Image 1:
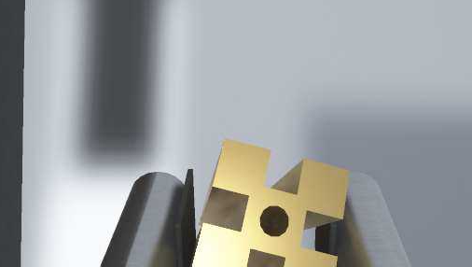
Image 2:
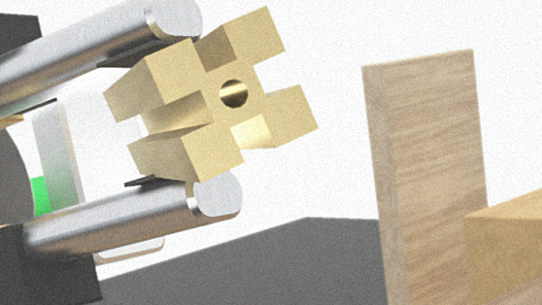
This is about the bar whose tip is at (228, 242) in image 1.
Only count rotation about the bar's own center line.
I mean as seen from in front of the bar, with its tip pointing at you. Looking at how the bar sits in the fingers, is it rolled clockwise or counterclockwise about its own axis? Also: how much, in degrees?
Counterclockwise, 13 degrees
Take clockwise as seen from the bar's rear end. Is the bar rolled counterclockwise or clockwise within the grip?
Clockwise
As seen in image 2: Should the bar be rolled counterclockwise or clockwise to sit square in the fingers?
Clockwise
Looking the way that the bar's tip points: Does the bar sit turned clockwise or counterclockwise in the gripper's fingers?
Clockwise
